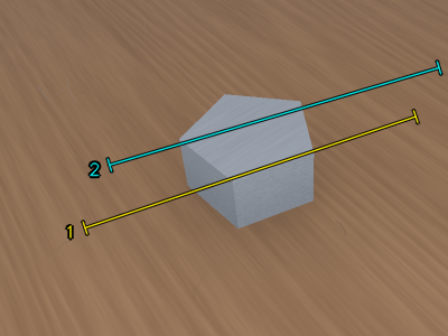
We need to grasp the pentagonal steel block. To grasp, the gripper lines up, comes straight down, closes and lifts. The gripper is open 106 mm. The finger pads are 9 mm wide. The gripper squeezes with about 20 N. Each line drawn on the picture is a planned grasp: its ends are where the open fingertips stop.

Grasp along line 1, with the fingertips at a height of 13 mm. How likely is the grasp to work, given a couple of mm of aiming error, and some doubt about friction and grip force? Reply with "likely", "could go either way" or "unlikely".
likely
